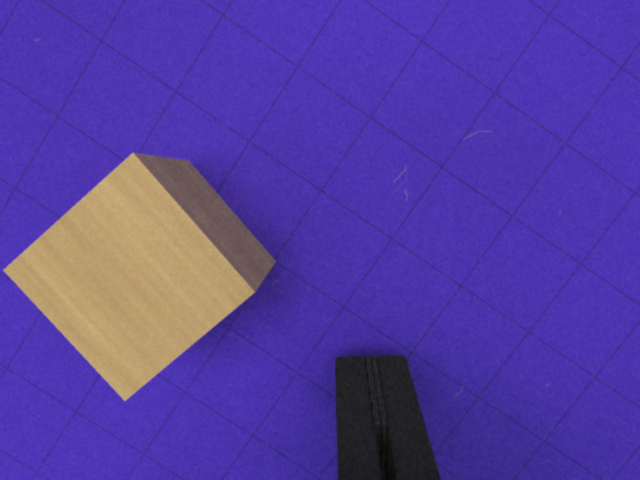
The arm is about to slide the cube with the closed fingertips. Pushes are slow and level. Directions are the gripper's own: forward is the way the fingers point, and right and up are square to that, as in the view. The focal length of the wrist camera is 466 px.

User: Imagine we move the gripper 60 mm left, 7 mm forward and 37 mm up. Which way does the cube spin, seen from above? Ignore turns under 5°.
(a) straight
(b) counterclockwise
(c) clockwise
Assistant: c
